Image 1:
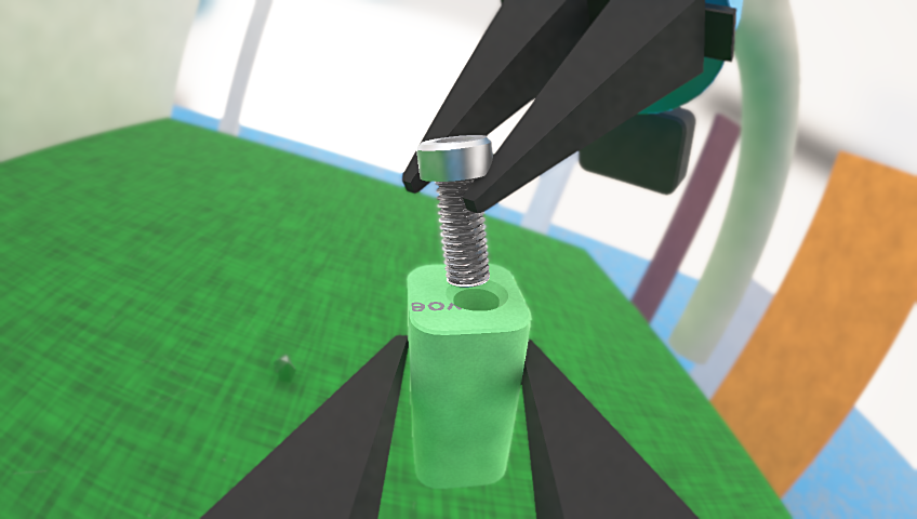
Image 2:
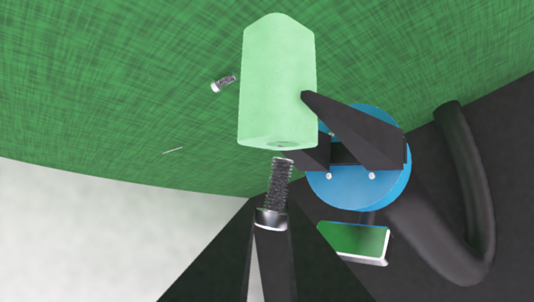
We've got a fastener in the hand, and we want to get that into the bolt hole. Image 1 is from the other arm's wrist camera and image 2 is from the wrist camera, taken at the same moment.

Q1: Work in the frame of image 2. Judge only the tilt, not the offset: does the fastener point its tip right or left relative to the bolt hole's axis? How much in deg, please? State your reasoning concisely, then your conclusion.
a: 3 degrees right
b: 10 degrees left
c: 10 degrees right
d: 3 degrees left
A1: Tip at (283, 158)
30 mm back along its center line: (270, 224)
If it were straight, that would be at (281, 226)
The difference has a component of 11.6 px left
At about 2.25 px/mm, that's 11.6 / 2.25 = 5.2 mm
Its back end leans asin(5.2 / 30) = 10° that way, so its tip points right
So: c
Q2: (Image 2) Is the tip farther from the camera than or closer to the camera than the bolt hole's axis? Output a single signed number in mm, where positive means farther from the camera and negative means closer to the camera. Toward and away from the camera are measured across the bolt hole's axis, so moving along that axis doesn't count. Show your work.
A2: Image 2: tip at (283, 158), bolt hole at (283, 144)
Image 1: tip at (468, 279), bolt hole at (477, 293)
Let g be the gap along the axis, d the offset away from image 2's camera, and s the offset to the right in image 2
s ≈ 0.2 mm
In image 2 it looks 6.5 mm out along the axis: 0.99 g + 0.16 d = 6.5
In image 1 it looks 3.1 mm out along the axis: 0.86 g - 0.44 d - 0.27 s = 3.1
Solving: g = 5.9 mm, d = 4.3 mm
So: 4.3
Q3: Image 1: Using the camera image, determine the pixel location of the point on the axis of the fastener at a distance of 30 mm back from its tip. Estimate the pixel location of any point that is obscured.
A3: (454, 144)
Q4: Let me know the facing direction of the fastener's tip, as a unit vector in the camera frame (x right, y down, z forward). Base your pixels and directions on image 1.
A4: [0.10, 0.93, 0.37]
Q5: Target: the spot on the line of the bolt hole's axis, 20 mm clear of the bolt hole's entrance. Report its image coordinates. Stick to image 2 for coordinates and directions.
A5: (282, 190)
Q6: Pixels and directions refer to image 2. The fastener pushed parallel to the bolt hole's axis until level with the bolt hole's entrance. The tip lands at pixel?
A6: (283, 146)
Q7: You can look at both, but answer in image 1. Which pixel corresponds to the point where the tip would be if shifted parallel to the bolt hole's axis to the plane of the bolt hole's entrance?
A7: (467, 301)
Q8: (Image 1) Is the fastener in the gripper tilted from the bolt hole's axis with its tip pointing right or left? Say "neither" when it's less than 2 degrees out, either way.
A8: Right
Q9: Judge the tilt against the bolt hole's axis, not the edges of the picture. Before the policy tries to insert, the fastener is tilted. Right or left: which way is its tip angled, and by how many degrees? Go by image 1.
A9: Right, 8 degrees
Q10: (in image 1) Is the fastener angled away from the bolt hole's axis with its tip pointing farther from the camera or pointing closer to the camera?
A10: Closer
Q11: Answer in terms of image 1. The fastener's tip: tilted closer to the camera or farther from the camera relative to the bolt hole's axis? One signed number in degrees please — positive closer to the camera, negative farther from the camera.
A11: 5
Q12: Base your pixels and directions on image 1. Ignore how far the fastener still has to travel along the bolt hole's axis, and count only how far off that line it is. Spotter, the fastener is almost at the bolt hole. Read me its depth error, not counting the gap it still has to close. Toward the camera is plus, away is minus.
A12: +3.7 mm
